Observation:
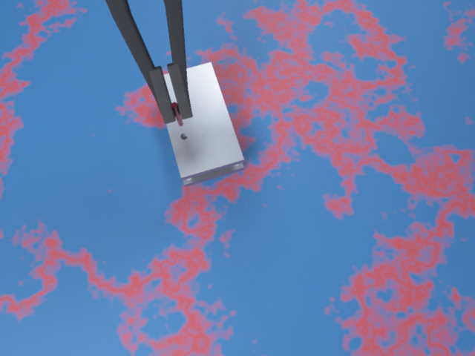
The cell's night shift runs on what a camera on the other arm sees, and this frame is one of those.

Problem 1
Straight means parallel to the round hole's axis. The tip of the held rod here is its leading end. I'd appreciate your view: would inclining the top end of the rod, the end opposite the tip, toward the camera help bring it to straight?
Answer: No
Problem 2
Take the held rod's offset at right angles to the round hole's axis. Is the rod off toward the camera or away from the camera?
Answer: away from the camera
